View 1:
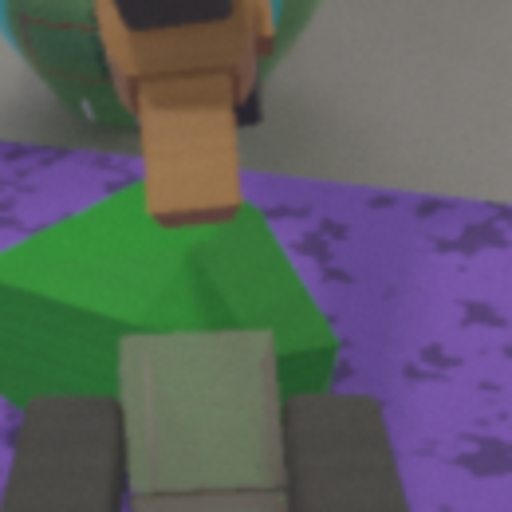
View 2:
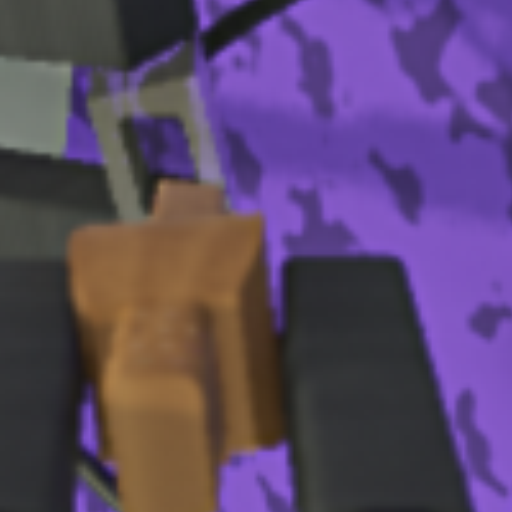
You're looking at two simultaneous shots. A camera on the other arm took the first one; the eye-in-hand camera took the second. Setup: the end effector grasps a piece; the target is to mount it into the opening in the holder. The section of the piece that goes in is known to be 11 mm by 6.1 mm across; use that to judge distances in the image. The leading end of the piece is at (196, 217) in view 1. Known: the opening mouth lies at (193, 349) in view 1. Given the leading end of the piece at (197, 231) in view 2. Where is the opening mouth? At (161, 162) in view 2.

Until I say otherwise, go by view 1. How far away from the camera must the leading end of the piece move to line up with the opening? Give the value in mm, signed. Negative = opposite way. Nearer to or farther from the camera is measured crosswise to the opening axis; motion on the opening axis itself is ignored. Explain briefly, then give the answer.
View 1: tip at (196, 217), opening at (193, 349)
View 2: tip at (197, 231), opening at (161, 162)
Let g be the gap along the axis, d the offset away from view 1's camera, and s the offset to the right in view 1
s ≈ 1.5 mm
In view 1 it looks 15.6 mm out along the axis: 0.95 g - 0.32 d = 15.6
In view 2 it looks 3.7 mm across the axis (right is positive): 0.98 d + 0.19 s = 3.7
Solving: g = 17.6 mm, d = 3.5 mm
Answer: -3.5
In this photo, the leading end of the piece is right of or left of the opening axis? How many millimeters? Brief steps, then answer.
Tip at (196, 217), opening at (193, 349)
Gap along the axis ≈ 17.6 mm
Pushed straight in, it lands at (207, 358)
Its miss has a component of 13.6 px right
Scale that way ≈ 8.85 px/mm
Offset = 13.6 / 8.85 = 1.5 mm
Answer: 1.5 mm right
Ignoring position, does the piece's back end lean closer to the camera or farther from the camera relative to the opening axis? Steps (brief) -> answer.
Tip at (196, 217)
20 mm back along its center line: (182, 63)
If it were straight, that would be at (185, 68)
The difference has a component of 5.1 px closer to the camera
At about 4.06 px/mm, that's 5.1 / 4.06 = 1.3 mm
Its back end leans asin(1.3 / 20) = 4° that way, so its tip points farther from the camera
Answer: Closer
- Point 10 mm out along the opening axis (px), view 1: (187, 267)
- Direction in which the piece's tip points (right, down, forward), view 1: [0.08, 0.96, -0.28]
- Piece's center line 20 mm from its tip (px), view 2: (184, 313)
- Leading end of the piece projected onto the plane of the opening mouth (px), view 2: (196, 171)
